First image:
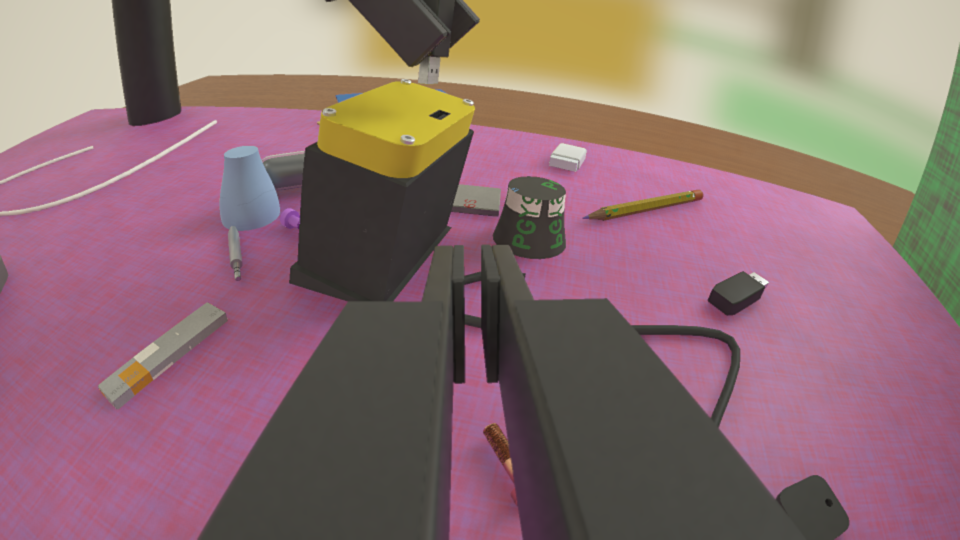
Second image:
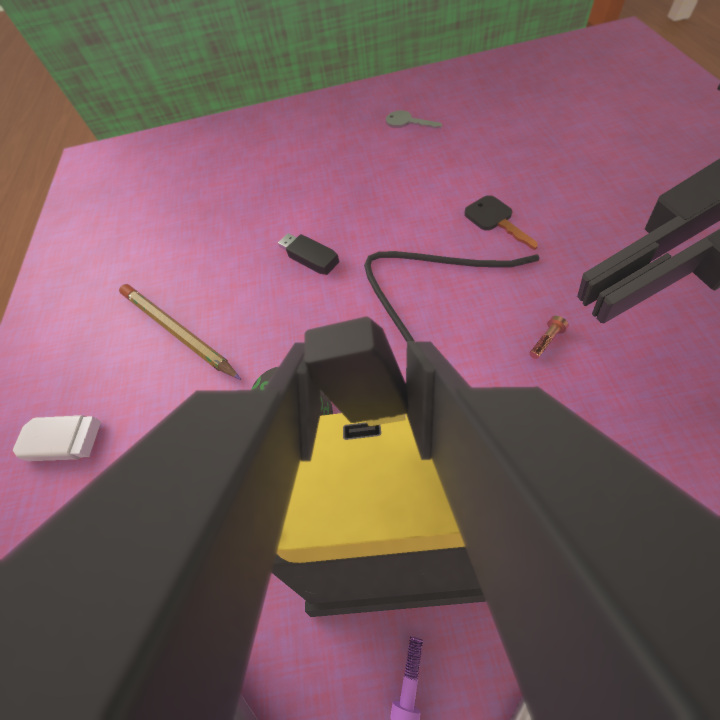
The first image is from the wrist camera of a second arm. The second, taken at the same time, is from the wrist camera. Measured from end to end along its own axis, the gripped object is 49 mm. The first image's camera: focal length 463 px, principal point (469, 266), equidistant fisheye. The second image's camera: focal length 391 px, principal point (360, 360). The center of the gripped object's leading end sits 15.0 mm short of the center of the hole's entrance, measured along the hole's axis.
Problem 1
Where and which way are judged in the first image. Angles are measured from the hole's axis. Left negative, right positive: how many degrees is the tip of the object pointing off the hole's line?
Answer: 8°

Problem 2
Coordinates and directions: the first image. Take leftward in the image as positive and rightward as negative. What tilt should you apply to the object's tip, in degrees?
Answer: 8°

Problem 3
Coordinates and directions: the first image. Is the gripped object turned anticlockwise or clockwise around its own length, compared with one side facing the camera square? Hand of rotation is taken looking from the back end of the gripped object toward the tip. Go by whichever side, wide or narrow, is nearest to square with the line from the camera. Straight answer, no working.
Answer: clockwise

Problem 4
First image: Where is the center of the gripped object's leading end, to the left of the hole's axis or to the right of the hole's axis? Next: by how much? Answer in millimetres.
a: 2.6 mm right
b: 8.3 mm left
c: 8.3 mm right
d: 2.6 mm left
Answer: b

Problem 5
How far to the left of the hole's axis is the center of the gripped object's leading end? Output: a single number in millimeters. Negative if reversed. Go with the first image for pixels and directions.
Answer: 8.3

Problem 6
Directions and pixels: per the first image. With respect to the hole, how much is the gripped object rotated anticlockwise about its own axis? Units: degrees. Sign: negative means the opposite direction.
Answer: -1

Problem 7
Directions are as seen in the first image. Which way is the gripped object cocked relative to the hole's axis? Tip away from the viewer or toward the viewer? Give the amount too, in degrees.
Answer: 12 degrees toward

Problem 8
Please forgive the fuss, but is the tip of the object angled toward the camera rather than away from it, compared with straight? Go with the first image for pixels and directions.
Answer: Yes

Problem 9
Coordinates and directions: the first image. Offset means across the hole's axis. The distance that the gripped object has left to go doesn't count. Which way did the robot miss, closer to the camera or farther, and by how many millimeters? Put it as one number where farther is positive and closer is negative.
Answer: -7.5 mm

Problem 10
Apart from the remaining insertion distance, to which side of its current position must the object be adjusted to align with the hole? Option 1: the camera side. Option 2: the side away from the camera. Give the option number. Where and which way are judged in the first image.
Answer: 2
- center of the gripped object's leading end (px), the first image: (428, 83)
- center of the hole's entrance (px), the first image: (439, 114)
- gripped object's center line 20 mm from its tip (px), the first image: (432, 37)
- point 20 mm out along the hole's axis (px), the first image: (450, 73)
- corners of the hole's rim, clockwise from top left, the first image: (429, 116), (440, 110), (450, 113), (439, 119)
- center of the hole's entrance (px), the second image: (361, 430)
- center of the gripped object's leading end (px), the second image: (386, 416)
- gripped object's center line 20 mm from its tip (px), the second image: (371, 392)
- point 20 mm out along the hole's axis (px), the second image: (353, 398)
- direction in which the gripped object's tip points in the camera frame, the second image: [0.27, 0.46, 0.85]
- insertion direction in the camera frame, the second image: [0.14, 0.65, 0.74]
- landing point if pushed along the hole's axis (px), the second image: (390, 440)
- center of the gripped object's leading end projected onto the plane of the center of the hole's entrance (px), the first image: (420, 115)
